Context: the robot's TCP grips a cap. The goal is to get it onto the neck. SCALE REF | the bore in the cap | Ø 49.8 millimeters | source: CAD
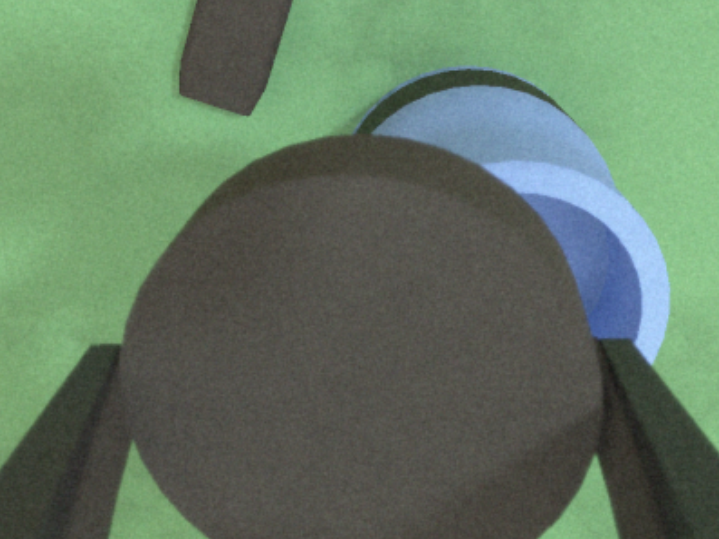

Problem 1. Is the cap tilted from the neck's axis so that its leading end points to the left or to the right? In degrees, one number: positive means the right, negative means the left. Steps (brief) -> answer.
Leading end at [367, 336]
10 mm back along its center line: [358, 378]
If it were straight, that would be at [368, 377]
The difference has a component of 9.3 px to the left
At about 8.66 px/mm, that's 9.3 / 8.66 = 1.1 mm
Its back end leans asin(1.1 / 10) = 6° that way, so its leading end points to the right
Final answer: 6
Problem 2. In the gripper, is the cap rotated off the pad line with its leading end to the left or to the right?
right
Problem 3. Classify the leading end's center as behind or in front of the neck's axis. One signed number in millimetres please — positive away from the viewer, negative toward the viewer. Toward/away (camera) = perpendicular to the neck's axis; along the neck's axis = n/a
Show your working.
Leading end at [367, 336], neck at [508, 317]
Gap along the axis ≈ 19.4 mm
Pushed straight on, it lands at [365, 272]
Its miss has a component of 71.6 px toward the viewer
Scale that way ≈ 6.12 px/mm
Offset = 71.6 / 6.12 = 11.7 mm
Final answer: -11.7
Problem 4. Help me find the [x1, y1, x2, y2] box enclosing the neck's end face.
[353, 170, 664, 448]
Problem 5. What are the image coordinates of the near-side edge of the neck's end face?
[482, 173]
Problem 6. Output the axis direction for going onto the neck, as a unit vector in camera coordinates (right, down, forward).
[0.01, -0.34, 0.94]
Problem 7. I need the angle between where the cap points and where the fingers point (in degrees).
15
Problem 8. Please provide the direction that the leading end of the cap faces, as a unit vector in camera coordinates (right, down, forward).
[0.12, -0.34, 0.93]
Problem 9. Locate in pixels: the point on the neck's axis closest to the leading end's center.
[533, 387]
